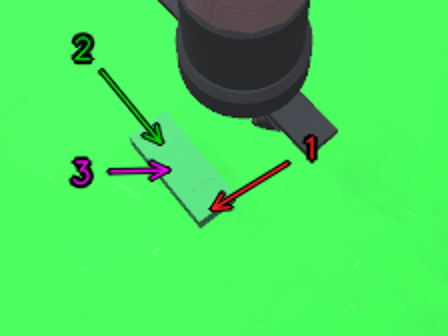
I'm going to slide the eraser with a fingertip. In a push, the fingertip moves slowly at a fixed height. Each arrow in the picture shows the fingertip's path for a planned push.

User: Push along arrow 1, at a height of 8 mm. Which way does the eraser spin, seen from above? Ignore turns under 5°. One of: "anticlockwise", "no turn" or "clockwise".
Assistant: clockwise
